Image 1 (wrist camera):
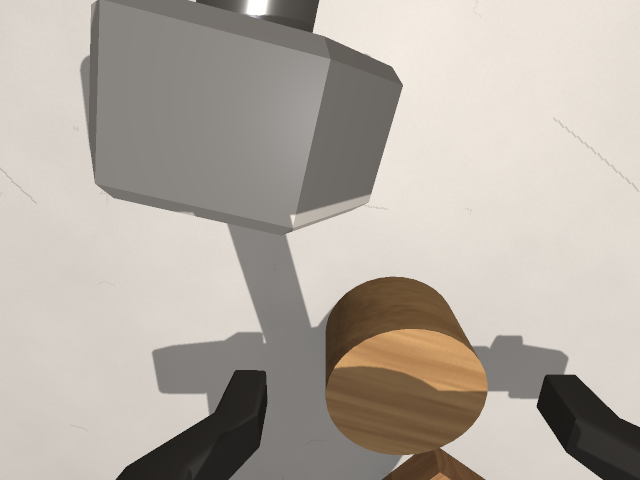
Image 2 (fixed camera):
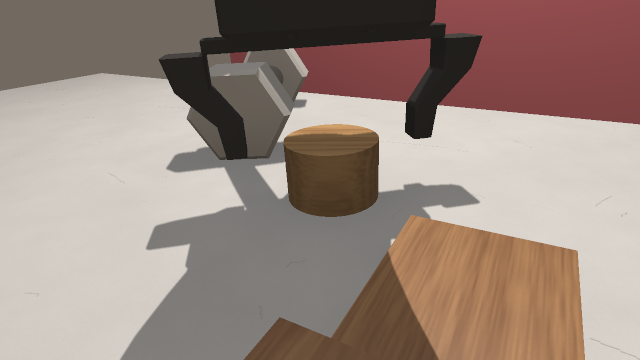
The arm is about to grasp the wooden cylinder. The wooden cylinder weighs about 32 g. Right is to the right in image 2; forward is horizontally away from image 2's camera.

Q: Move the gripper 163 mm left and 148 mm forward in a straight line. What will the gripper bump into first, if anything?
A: The dumbbell
